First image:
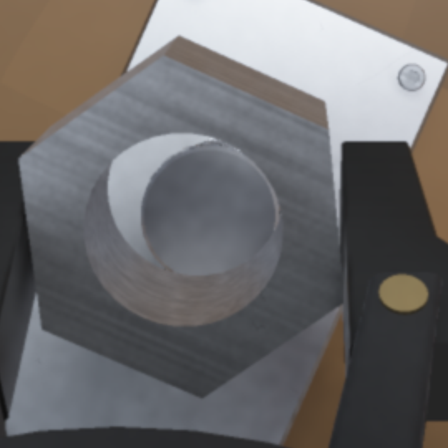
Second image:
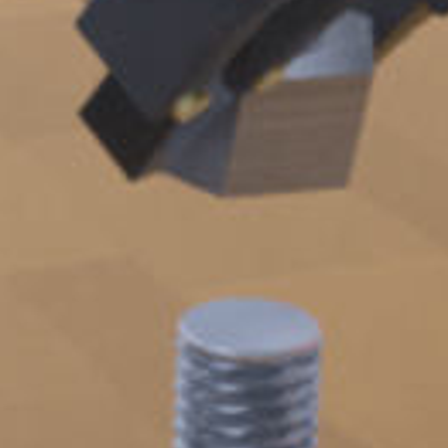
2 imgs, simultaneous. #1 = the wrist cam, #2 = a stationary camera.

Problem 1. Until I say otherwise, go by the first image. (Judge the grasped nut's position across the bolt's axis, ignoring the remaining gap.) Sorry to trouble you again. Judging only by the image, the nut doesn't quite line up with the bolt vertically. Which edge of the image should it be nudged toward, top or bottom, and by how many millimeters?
Bottom, 5.3 mm
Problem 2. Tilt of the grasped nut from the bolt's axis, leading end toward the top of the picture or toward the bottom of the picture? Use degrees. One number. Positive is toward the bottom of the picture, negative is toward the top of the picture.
-10
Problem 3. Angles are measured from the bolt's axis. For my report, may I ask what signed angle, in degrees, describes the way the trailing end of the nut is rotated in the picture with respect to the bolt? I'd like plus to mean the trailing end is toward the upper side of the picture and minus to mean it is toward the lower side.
-10°
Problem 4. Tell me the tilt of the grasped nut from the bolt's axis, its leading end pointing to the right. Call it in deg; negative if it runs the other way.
0
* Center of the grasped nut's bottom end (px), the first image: (196, 190)
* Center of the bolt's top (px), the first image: (209, 215)
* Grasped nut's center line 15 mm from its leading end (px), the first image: (185, 225)
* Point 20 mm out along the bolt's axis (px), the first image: (198, 230)
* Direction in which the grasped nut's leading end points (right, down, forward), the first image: [0.00, -0.17, 0.99]
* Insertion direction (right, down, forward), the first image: [0.00, 0.01, 1.00]
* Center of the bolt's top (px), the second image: (249, 324)
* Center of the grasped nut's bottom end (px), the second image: (225, 139)
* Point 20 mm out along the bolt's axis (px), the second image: (255, 188)
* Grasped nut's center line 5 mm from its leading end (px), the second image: (231, 106)
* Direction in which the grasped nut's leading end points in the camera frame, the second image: [-0.08, 0.88, 0.46]
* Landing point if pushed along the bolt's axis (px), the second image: (219, 313)
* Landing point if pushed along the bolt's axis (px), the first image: (211, 177)
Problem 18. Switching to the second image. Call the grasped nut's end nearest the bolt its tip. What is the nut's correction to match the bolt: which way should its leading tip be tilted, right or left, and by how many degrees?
Right, 8 degrees
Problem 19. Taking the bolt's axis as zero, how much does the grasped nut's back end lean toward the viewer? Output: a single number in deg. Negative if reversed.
6
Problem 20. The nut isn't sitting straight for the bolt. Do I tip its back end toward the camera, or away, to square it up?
Away
